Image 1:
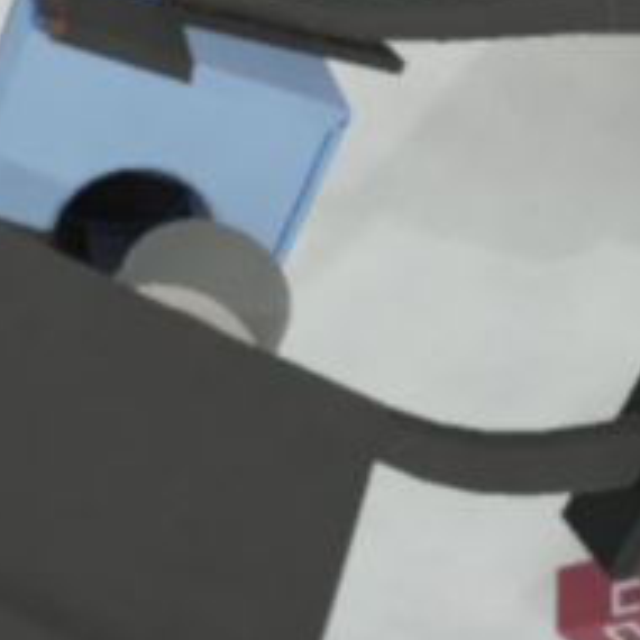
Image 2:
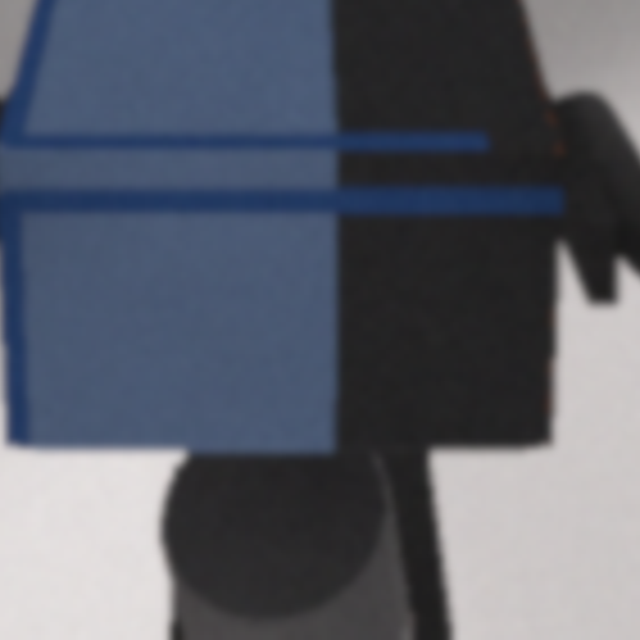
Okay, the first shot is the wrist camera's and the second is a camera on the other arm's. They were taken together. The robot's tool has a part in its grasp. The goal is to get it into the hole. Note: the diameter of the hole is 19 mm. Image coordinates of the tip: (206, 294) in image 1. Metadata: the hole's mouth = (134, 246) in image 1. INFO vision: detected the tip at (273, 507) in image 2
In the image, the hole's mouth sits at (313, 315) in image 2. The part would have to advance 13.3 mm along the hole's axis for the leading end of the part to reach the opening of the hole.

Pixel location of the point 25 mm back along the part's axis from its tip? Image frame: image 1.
(143, 420)
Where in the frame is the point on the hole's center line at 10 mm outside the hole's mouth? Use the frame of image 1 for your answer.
(142, 290)
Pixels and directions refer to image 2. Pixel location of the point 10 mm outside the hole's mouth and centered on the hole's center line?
(313, 422)
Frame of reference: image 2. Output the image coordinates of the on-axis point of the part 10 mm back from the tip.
(288, 576)
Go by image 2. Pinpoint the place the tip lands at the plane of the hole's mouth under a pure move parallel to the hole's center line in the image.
(273, 361)
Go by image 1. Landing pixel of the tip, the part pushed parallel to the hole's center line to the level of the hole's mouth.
(192, 236)
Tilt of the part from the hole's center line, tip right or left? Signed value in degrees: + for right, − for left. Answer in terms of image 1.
20
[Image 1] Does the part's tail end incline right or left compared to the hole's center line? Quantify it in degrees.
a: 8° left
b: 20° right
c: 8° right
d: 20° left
d
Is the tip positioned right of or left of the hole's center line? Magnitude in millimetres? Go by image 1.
6.6 mm right
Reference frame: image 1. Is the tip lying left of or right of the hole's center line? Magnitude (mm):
6.6 mm right
